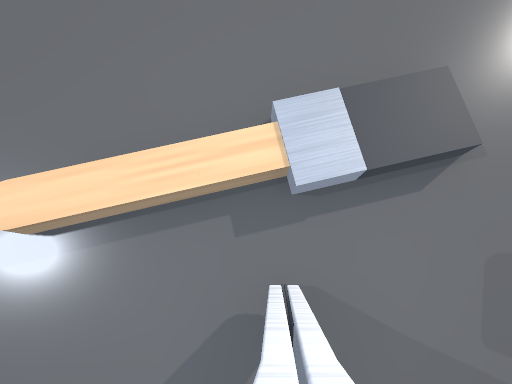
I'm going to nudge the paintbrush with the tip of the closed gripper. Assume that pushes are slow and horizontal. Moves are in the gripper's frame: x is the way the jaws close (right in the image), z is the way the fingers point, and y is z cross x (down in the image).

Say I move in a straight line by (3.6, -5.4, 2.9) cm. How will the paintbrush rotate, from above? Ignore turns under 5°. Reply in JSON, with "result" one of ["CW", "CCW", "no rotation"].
{"result": "CCW"}
